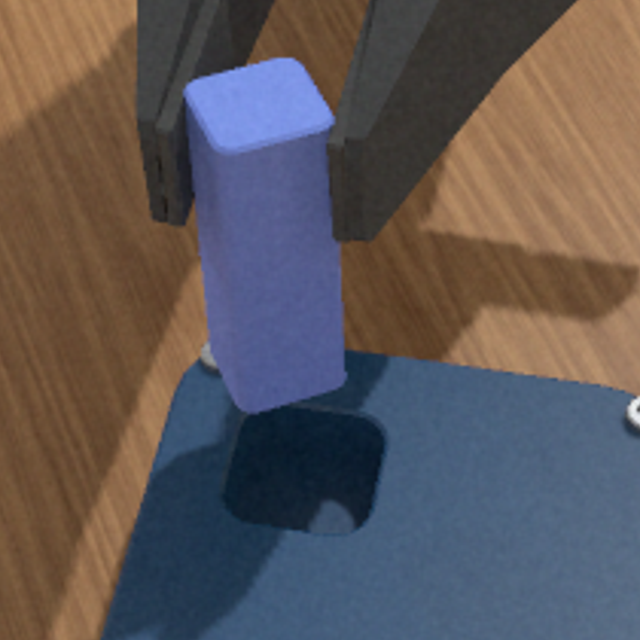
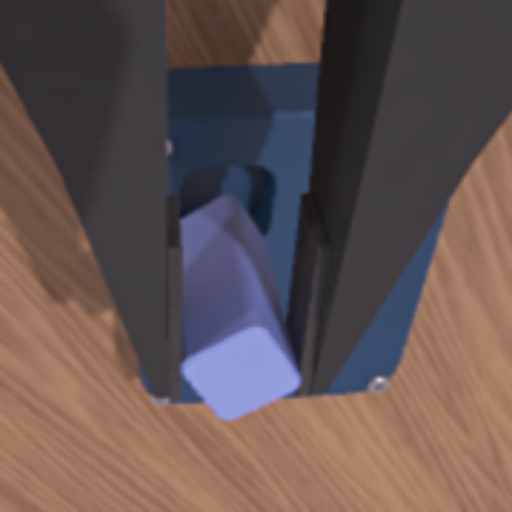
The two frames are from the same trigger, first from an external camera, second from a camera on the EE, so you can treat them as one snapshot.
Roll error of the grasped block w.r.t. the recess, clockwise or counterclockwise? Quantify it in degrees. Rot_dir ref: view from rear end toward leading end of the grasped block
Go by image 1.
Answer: 31.9° counterclockwise
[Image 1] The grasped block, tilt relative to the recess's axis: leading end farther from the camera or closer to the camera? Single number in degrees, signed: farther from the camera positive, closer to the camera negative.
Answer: -7.0
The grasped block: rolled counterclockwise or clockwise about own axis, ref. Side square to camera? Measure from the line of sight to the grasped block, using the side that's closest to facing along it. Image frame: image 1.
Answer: counterclockwise
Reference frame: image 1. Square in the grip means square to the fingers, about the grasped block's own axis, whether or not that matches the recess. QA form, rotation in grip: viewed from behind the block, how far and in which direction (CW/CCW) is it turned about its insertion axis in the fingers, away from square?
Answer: 32.0° CCW
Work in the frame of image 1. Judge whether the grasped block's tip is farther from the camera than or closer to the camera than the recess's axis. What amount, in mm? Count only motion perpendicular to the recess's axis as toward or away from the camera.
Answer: 5 mm farther
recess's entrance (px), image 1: (304, 466)
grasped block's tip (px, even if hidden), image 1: (277, 366)
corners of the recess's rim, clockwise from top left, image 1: (247, 397), (390, 418), (364, 538), (215, 515)
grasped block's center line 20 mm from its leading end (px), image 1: (269, 255)
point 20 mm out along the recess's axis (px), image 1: (300, 377)
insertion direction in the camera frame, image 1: [0.03, 0.61, 0.79]
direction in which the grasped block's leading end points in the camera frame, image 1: [0.04, 0.70, 0.71]
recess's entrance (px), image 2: (227, 209)
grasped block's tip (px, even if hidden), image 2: (217, 236)
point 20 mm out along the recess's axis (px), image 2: (239, 265)
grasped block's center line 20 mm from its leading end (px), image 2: (227, 291)
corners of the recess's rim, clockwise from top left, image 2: (181, 170), (277, 166), (268, 245), (180, 249)
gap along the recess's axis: 16 mm
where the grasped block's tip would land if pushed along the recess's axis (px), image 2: (209, 193)
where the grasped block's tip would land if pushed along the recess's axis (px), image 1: (281, 436)
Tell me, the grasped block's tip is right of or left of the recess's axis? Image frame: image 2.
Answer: left
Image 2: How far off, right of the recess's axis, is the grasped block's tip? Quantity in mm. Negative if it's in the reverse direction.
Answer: -3
